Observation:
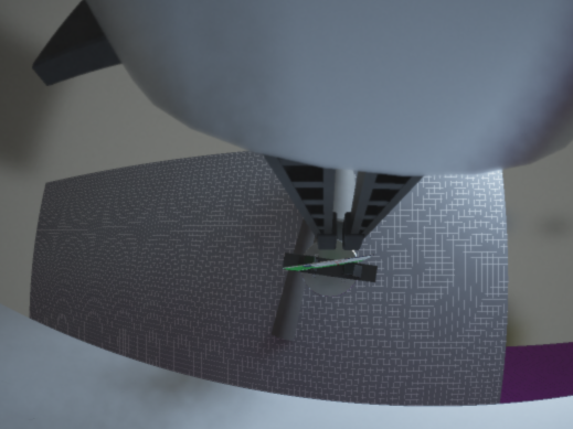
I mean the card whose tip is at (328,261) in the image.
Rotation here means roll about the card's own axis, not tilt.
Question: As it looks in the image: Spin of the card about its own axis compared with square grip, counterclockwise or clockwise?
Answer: Counterclockwise

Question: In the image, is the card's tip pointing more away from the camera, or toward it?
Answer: Toward
